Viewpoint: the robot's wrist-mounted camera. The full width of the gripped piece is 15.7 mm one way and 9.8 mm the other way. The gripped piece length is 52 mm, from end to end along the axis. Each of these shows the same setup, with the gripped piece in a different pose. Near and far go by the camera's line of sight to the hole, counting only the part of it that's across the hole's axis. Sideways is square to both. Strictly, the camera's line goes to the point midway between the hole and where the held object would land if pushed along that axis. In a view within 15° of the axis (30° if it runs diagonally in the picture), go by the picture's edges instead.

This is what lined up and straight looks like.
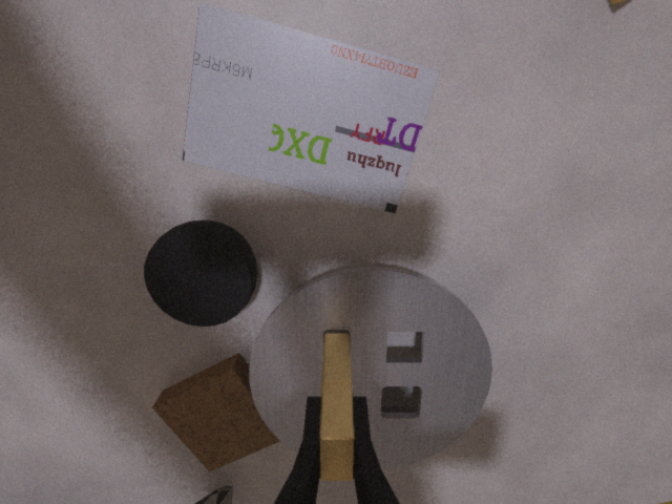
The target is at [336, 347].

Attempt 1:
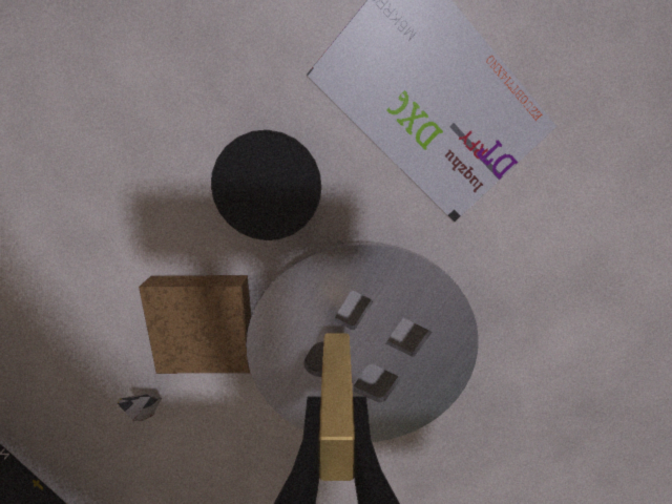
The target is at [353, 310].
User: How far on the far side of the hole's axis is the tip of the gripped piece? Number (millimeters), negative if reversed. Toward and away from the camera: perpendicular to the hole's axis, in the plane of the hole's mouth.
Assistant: 11
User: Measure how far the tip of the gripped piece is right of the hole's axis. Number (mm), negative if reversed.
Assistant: -7
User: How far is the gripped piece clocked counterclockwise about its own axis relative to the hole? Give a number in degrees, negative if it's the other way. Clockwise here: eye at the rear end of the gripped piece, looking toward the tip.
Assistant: 29
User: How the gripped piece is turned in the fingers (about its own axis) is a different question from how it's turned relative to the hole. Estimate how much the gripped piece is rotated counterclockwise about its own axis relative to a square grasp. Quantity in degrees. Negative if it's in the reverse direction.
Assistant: 0
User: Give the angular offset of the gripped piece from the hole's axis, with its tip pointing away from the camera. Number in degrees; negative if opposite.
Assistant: 0

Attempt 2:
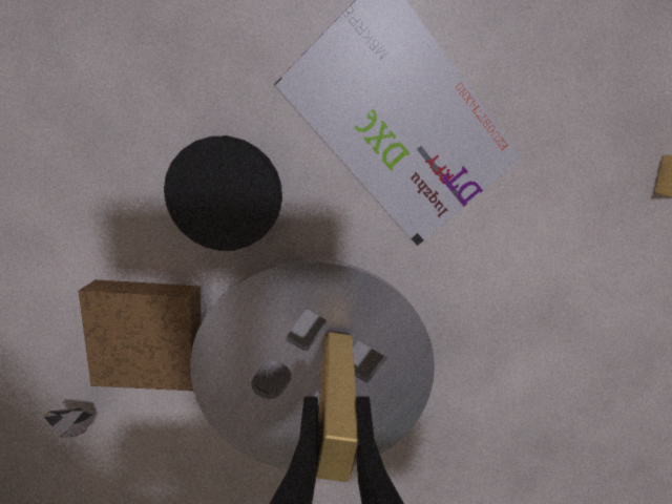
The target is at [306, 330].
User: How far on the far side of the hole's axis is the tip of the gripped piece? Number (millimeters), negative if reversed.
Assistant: 7
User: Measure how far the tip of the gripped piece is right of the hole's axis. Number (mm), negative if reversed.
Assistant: 12
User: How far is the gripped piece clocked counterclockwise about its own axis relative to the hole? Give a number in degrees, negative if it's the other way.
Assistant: 24
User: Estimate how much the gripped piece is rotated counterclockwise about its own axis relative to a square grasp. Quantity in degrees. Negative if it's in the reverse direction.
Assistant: -10
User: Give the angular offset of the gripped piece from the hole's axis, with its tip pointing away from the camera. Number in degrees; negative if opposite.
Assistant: -3

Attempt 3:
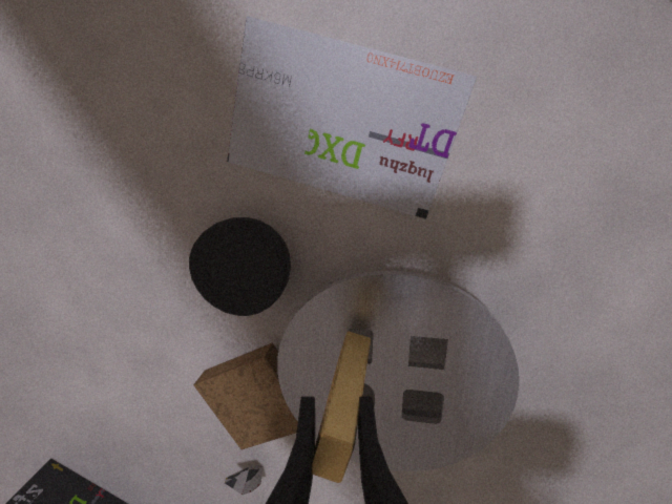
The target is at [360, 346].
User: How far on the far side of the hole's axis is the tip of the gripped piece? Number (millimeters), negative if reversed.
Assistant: -2
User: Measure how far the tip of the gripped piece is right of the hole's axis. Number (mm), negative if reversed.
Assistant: -2
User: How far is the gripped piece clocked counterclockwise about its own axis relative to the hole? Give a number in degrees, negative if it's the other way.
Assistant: -14
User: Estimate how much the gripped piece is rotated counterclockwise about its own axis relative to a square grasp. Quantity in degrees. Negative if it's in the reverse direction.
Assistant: -14
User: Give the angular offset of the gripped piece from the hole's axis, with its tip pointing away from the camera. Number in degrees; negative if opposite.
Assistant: 0

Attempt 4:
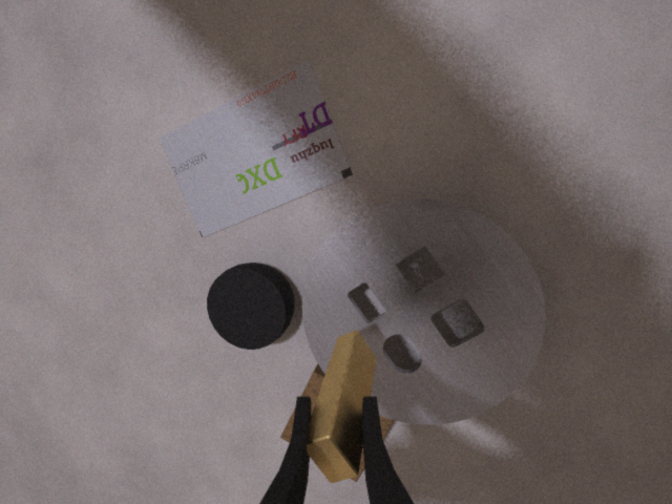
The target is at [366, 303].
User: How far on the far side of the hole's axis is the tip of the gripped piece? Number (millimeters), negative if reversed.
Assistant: 12
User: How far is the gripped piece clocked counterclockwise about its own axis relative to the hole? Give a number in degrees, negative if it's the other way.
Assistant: -6
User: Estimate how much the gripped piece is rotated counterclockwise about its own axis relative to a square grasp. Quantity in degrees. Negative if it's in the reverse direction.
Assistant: 33
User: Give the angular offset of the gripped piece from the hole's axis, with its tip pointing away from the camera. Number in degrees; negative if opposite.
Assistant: -9

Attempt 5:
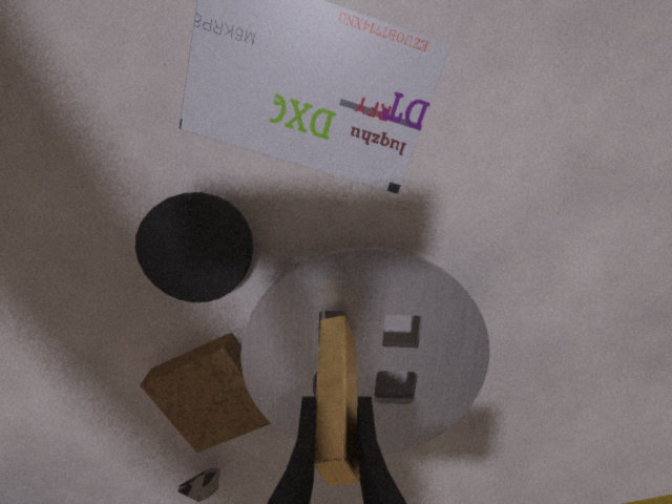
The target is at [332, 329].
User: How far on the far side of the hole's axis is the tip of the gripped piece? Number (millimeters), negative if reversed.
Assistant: -1
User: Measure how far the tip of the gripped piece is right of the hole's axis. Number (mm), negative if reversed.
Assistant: 2
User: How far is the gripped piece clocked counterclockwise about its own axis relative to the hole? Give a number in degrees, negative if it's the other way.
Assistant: 19
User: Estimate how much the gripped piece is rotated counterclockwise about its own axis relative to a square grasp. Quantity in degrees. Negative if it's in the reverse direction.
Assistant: 16
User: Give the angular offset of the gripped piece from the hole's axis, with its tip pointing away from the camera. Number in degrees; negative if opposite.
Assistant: -17

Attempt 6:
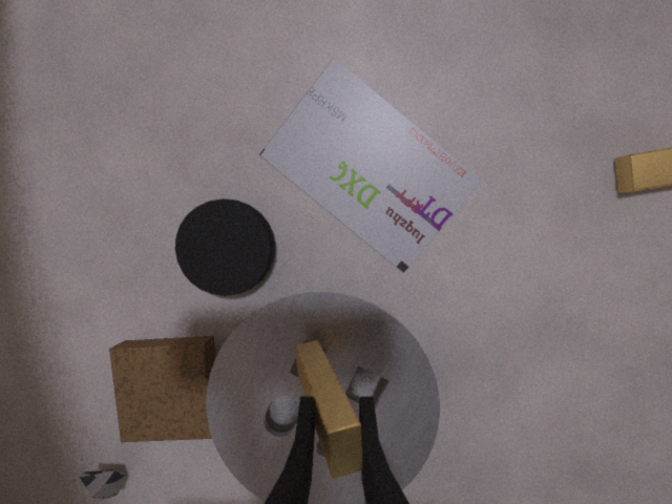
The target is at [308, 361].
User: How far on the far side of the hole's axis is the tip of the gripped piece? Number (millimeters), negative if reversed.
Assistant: -5
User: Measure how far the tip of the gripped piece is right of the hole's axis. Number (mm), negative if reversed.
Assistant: 0
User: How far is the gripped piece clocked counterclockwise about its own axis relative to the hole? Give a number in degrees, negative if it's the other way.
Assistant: 31
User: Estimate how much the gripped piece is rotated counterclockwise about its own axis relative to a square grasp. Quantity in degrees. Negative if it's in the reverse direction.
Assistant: 5
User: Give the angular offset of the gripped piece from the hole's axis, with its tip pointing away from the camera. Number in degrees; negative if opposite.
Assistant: -2

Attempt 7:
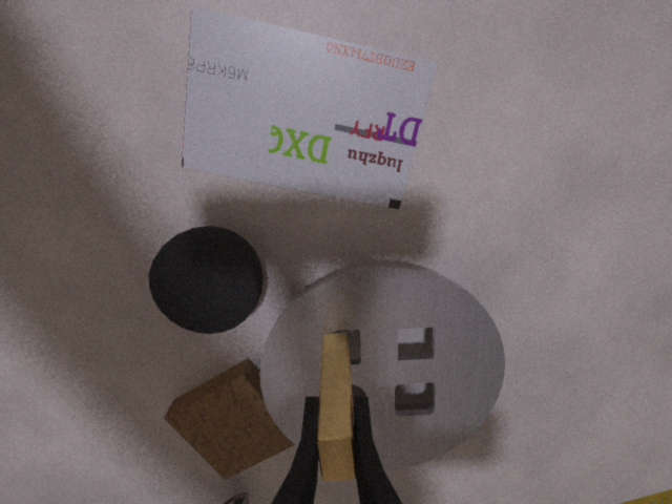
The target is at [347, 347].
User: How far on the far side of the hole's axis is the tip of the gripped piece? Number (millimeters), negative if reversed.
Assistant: 1
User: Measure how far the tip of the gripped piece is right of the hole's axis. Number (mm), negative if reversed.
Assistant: -4
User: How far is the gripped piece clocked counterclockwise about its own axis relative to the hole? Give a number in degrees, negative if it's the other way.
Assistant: 3
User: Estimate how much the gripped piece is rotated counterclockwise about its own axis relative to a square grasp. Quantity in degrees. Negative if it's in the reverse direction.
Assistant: 6
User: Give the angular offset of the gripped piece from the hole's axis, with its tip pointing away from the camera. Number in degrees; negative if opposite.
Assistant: 0
